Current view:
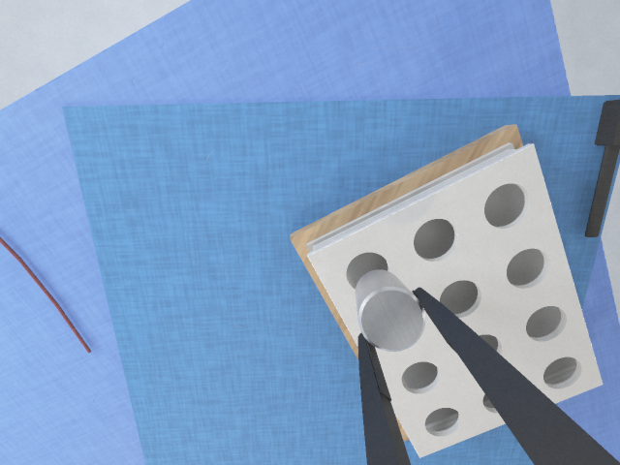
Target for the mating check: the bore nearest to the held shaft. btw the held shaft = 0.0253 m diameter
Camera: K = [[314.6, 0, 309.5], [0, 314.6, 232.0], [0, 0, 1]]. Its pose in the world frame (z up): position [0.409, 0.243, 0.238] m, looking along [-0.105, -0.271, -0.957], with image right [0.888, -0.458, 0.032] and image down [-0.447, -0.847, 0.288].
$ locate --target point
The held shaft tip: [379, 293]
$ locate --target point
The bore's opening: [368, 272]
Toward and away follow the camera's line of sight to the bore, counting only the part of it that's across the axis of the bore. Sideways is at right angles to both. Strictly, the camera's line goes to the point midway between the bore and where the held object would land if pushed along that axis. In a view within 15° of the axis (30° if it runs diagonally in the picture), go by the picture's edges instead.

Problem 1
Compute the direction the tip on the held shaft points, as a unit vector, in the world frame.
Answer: [0.01, -0.30, -0.95]

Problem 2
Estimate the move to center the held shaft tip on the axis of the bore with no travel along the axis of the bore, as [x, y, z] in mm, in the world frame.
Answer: [-0.4, 0.5, 0.0]

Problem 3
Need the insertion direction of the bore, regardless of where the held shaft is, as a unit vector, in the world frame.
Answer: [0.00, 0.00, -1.00]

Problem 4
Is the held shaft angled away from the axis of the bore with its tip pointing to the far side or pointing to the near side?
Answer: Far side

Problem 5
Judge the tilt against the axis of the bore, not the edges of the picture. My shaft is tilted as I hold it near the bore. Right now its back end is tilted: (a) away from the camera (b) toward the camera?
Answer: b
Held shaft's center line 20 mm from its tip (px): [383, 302]
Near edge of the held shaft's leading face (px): [369, 273]
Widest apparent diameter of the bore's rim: 44 px
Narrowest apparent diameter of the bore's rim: 39 px
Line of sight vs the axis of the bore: 27°
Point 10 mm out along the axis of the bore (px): [371, 280]
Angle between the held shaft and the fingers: 16°
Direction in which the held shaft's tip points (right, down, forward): [0.12, -0.03, 0.99]
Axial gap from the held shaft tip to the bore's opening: 25.3 mm
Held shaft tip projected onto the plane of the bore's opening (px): [369, 273]
